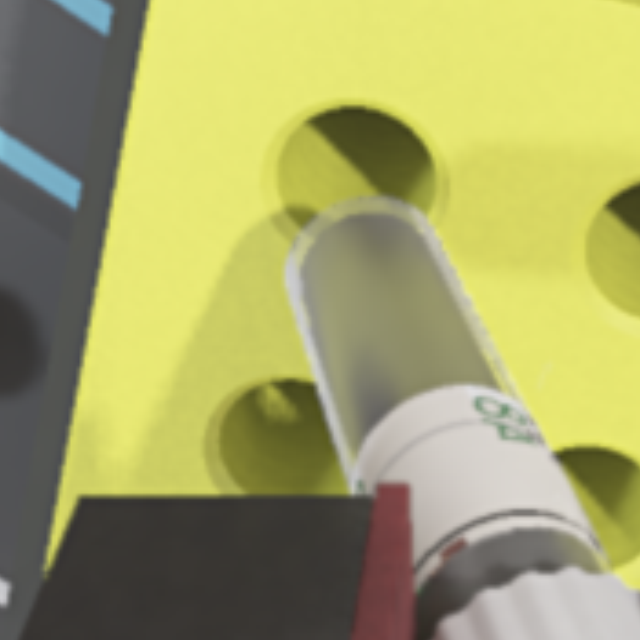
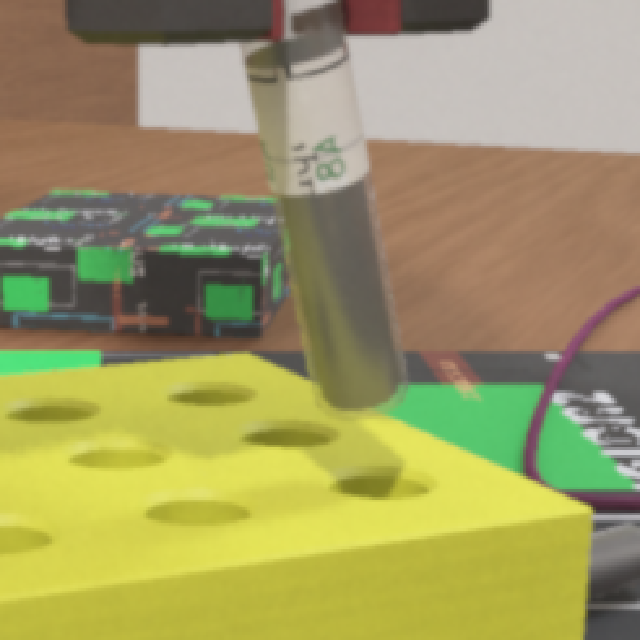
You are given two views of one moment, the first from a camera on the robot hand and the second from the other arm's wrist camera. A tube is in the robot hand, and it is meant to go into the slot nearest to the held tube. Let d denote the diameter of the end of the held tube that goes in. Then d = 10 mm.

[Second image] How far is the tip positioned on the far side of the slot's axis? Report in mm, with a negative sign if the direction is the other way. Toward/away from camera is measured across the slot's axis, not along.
-0.2

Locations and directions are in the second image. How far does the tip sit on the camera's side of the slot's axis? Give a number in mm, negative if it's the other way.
0.2

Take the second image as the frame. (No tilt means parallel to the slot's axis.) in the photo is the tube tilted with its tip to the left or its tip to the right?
right

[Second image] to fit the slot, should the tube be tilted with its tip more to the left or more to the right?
left

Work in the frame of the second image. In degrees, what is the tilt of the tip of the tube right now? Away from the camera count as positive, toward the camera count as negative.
+13°

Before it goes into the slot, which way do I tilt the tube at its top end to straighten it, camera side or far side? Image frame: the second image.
Far side

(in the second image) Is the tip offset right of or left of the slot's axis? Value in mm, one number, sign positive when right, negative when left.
-2.0

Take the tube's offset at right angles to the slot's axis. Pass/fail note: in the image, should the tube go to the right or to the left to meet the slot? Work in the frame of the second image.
To the right
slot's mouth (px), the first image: x=354, y=185
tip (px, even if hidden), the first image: x=362, y=262
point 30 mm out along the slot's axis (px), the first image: x=282, y=424
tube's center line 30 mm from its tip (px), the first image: x=473, y=528
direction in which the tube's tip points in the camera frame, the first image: [-0.28, -0.31, 0.91]
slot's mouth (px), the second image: x=379, y=481
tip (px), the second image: x=363, y=400
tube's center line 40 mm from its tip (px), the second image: x=290, y=26
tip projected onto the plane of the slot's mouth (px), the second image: x=360, y=481
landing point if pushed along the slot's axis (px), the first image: x=378, y=203
